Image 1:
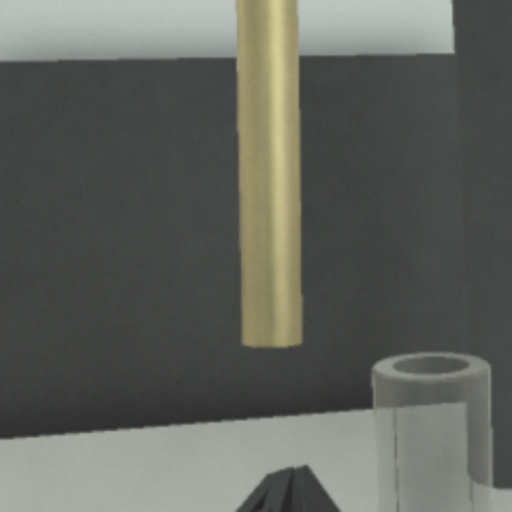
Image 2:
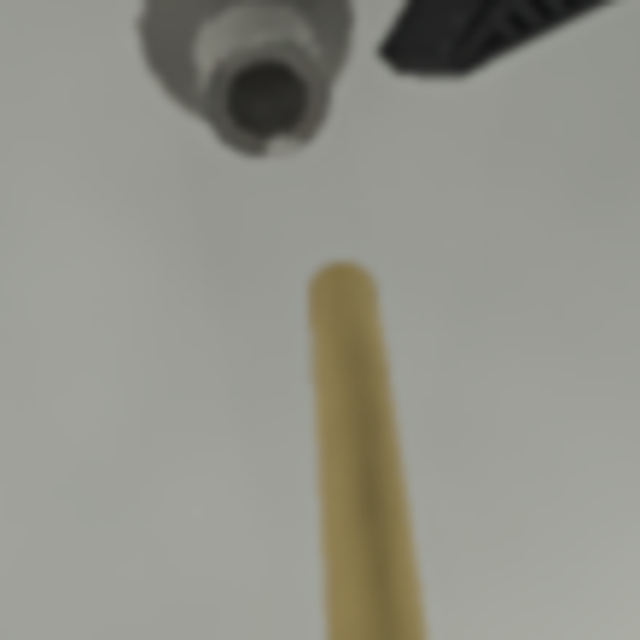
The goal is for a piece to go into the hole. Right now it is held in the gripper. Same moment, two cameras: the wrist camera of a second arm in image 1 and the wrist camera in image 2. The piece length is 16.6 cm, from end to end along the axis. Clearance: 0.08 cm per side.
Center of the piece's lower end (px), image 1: (272, 342)
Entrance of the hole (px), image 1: (430, 365)
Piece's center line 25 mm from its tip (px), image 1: (269, 191)
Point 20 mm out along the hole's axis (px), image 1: (427, 228)
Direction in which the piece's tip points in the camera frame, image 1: [0.00, 1.00, 0.09]
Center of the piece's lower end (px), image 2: (342, 293)
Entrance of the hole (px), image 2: (267, 99)
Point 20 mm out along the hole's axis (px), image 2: (276, 133)
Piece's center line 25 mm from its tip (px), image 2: (349, 361)
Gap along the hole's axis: 0.001 m
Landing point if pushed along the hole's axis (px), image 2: (342, 291)
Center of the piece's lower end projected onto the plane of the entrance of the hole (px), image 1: (272, 346)
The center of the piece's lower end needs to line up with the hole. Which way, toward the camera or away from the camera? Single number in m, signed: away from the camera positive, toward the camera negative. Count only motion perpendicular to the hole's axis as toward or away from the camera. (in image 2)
-0.030
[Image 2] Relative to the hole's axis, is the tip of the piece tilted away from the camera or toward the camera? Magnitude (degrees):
Toward, 1°
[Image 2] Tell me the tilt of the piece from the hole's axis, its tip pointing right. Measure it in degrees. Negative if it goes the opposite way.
4
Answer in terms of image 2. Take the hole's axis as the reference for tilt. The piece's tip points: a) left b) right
b
